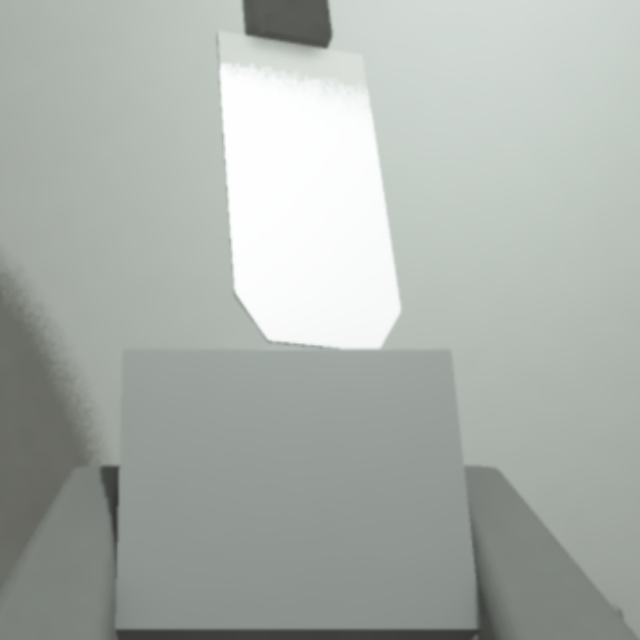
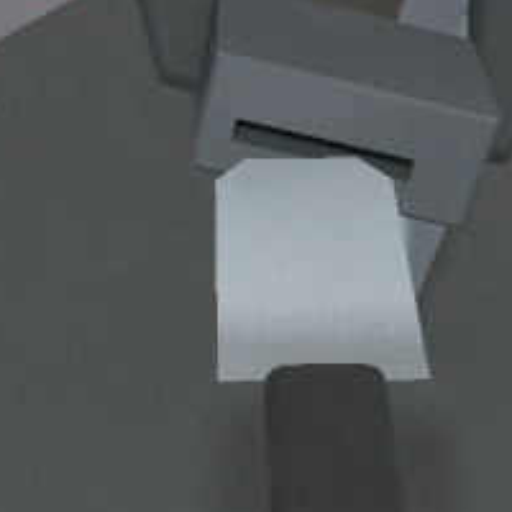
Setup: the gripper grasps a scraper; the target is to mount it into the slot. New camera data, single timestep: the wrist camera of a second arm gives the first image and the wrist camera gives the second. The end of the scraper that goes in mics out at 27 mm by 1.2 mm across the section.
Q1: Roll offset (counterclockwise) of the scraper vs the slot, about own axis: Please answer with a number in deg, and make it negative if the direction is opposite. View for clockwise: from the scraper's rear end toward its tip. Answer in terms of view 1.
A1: 14

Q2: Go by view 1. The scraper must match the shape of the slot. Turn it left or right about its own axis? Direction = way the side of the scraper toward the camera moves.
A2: left

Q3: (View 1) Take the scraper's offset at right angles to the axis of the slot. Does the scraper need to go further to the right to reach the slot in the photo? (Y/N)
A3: N

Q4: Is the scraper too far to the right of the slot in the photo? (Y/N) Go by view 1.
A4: Y

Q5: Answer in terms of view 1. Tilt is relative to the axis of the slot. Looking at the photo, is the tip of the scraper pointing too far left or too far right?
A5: It's pointing too far right.

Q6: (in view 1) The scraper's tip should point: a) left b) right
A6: a

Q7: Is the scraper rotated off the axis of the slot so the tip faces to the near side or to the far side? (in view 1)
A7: near side

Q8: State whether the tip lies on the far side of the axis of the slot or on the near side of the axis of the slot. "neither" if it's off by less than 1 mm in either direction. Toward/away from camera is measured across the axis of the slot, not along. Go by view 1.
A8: neither
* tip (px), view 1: [323, 346]
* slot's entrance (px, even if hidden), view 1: [299, 382]
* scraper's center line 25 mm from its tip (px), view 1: [308, 217]
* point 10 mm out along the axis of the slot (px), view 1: [296, 323]
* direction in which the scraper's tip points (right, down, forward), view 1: [0.04, 0.88, -0.48]
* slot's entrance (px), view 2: [323, 150]
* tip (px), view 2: [301, 160]
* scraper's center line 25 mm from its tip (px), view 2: [309, 236]
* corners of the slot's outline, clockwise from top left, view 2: [236, 118], [415, 160], [408, 182], [230, 140]
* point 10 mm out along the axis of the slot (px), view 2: [326, 174]
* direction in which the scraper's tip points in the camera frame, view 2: [0.01, -0.64, 0.76]
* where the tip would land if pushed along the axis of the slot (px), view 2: [300, 145]
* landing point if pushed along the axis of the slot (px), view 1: [325, 382]

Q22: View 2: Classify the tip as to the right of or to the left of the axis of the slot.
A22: left

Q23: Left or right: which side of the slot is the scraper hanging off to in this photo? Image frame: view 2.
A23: left

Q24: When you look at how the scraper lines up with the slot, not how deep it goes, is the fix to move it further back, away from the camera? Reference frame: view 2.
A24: Yes

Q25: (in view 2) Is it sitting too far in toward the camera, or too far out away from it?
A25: Too far in toward the camera
